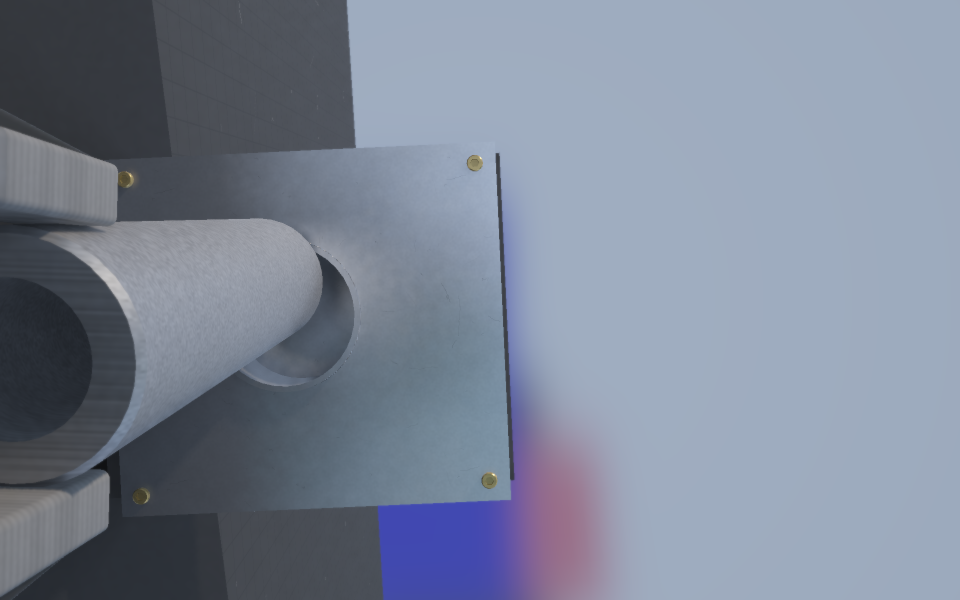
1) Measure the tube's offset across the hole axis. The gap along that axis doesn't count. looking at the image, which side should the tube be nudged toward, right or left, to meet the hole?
right
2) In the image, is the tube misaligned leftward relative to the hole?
Yes
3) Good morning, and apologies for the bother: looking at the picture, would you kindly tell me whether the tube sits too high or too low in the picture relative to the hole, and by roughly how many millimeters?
Too high, by 9.1 mm
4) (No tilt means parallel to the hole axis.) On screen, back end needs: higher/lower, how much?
Higher, 5°
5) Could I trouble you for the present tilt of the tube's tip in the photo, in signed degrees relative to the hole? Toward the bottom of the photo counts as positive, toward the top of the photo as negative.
-5°
